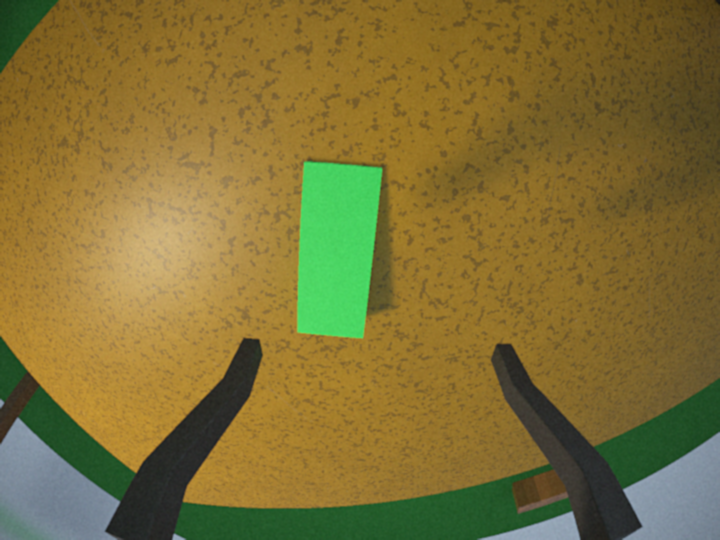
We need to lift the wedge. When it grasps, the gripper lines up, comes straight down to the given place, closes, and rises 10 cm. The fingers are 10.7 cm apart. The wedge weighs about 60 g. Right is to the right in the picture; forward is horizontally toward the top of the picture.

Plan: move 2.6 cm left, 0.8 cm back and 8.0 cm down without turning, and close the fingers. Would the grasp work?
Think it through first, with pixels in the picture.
Open fingertips: [256, 271] and [417, 276]
Their height above the table: 0.8 cm
Way in: clear.
The fingers overlap it by 0.8 cm from their tips.
Width at the pads: 4.5 cm
Once gripped, the pads press on it head-on.
Weight: about 60 g
Center of mass: [334, 272], 0.1 cm horizontally from the middle of where it's gripped
The pads can hold that.
Answer: Yes.
